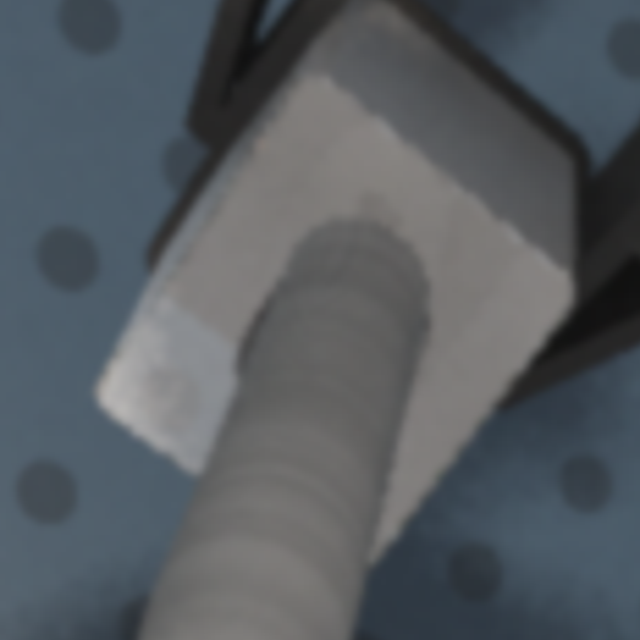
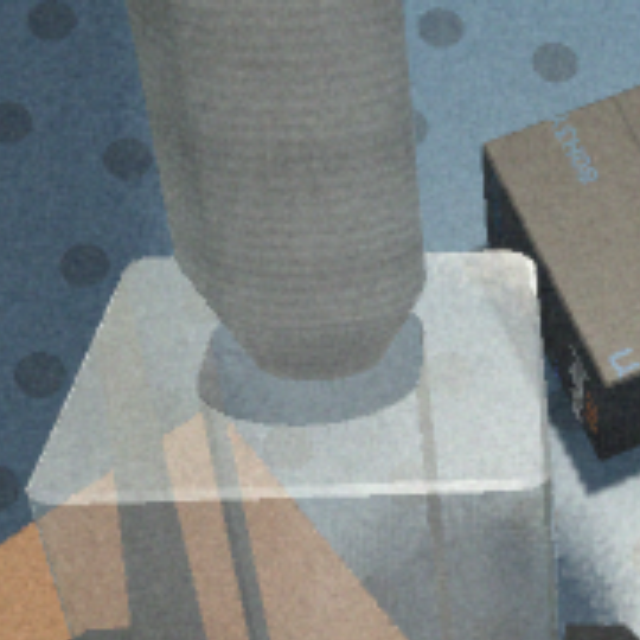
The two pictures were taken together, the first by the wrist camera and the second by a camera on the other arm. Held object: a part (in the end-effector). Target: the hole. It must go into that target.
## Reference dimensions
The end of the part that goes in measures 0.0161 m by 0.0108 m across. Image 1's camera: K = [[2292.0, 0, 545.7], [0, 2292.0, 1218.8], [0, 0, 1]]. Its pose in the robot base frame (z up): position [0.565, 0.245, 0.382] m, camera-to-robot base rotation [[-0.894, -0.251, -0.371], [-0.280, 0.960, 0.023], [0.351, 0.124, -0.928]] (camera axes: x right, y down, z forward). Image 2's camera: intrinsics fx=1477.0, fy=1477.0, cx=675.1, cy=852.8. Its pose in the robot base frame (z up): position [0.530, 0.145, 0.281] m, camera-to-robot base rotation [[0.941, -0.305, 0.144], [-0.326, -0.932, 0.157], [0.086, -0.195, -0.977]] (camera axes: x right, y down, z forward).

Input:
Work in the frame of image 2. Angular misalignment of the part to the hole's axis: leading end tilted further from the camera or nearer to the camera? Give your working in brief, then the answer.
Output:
Leading end at (309,345)
10 mm back along its center line: (281,140)
If it were straight, that would be at (278,142)
The difference has a component of 2.3 px further from the camera
At about 6.62 px/mm, that's 2.3 / 6.62 = 0.3 mm
Its back end leans asin(0.3 / 10) = 2° that way, so its leading end points nearer to the camera
Final answer: nearer

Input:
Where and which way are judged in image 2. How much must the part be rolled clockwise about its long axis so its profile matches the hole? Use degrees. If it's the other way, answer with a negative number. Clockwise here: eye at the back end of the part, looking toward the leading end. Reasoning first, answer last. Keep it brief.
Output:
Across its leading end, its midline runs from (248,355) to (368,335)
Matched to the hole, that would run from (246,346) to (372,344)
So it's rolled about 23° anticlockwise
Final answer: 23

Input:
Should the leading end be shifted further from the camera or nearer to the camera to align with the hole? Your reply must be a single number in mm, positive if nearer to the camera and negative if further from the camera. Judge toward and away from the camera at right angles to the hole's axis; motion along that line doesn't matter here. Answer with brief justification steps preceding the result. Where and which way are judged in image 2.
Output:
Image 2: leading end at (309,345), hole at (314,354)
Image 1: leading end at (354,312), hole at (332,346)
Let g be the gap along the axis, d the offset away from image 2's camera, and s the offset to the right in image 2
s ≈ -0.2 mm
In image 2 it looks 0.5 mm out along the axis: 0.92 g + 0.4 d = 0.5
In image 1 it looks -2.8 mm out along the axis: 0.31 g + 0.93 d - 0.19 s = -2.8
Solving: g = 2.2 mm, d = -3.8 mm
Final answer: -3.8
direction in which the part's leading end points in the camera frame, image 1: [0.04, -0.63, 0.77]
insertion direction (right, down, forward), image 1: [0.01, -0.62, 0.79]
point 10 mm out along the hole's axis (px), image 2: (285,163)
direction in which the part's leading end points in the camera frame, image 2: [-0.02, 0.76, 0.65]
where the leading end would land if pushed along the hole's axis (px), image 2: (315,384)
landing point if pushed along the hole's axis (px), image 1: (356,303)
